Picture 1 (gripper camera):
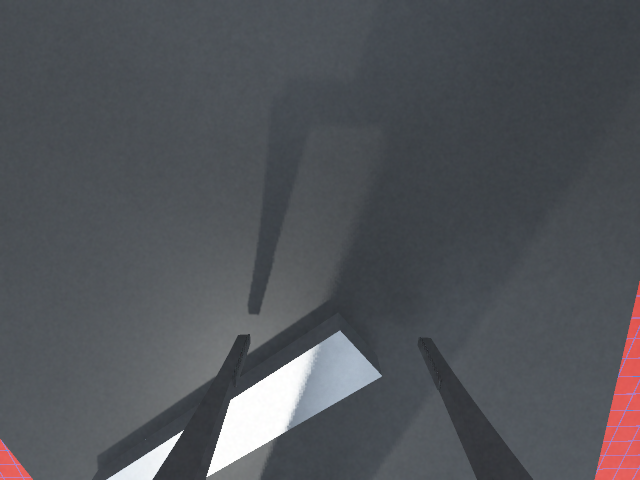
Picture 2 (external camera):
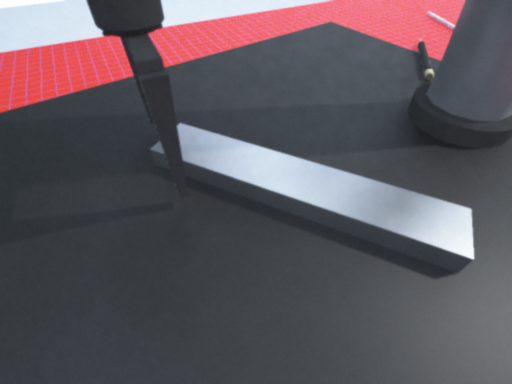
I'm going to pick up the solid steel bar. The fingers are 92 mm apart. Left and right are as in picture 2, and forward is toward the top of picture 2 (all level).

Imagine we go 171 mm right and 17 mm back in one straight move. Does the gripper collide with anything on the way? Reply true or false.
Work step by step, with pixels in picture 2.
Path of the gripper's tip: [166, 153] to [391, 167]
Height above the table: 10 mm to 10 mm
After 60 mm, a finger hits the solid steel bar at [274, 191].
Answer: true
